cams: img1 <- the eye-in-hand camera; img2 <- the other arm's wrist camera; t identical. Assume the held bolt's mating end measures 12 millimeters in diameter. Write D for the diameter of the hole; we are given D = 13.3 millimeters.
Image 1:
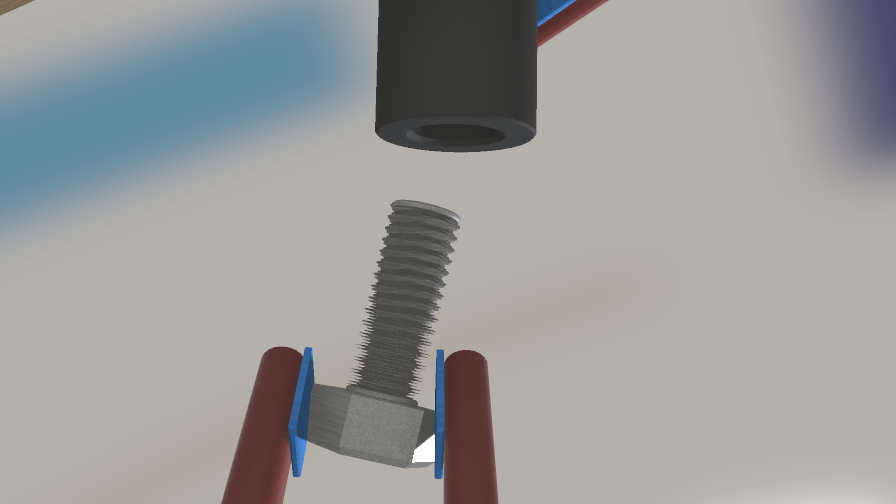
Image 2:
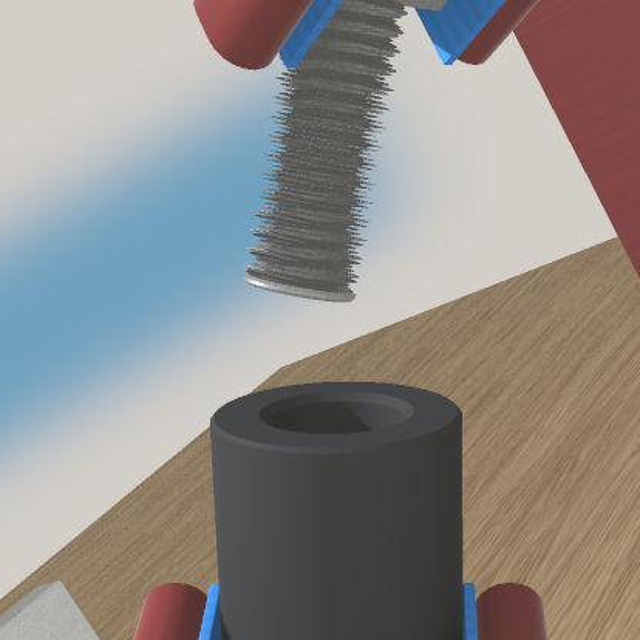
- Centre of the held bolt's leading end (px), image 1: (426, 210)
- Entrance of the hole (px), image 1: (455, 135)
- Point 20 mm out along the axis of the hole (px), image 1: (453, 269)
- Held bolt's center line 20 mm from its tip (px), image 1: (397, 330)
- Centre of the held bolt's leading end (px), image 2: (299, 291)
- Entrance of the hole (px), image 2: (336, 411)
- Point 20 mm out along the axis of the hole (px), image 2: (330, 203)
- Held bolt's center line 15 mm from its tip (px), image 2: (324, 145)
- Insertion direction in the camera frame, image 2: [0.01, 0.97, 0.25]
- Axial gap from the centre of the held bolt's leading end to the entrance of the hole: 10 mm
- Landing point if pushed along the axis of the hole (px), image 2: (302, 383)
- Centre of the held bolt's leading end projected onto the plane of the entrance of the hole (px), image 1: (428, 150)
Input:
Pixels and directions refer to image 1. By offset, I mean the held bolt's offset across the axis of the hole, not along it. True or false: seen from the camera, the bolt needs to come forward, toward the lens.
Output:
True
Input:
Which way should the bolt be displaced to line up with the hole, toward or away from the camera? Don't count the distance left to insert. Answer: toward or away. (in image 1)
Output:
toward
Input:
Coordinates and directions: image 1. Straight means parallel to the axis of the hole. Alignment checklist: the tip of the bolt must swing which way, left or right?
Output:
left
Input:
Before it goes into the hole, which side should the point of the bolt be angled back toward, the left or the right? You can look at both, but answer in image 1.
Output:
It should be angled back toward the left.
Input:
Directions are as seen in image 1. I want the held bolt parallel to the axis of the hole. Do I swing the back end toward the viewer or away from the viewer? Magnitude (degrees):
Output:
4 deg away
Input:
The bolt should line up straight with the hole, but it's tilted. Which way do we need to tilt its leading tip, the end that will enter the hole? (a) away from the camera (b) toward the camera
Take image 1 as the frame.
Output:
b
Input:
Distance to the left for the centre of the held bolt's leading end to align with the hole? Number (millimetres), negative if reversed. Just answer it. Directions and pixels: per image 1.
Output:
-4
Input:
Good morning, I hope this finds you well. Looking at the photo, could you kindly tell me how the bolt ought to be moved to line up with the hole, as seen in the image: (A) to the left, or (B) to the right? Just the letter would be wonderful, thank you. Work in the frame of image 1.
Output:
B
